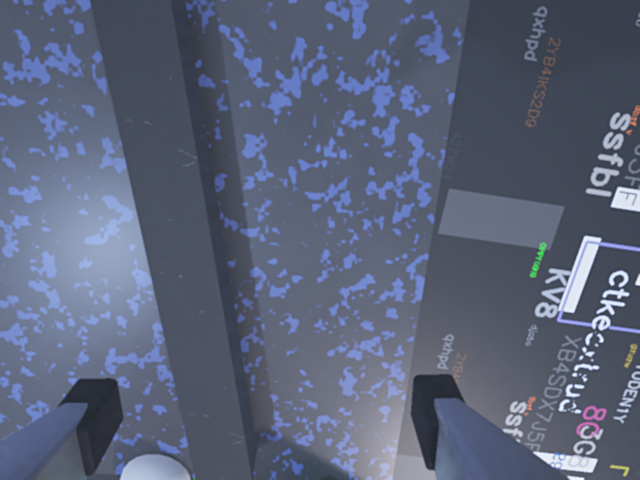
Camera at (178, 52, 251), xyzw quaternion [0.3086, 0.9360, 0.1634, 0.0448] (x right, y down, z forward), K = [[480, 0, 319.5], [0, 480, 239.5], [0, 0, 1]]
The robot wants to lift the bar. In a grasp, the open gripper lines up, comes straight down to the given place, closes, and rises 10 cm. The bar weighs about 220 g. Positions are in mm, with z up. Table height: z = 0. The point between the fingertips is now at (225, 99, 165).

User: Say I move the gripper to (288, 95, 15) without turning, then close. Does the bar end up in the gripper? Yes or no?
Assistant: Yes

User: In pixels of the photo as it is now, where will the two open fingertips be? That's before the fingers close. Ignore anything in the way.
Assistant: (133, 270) and (250, 269)
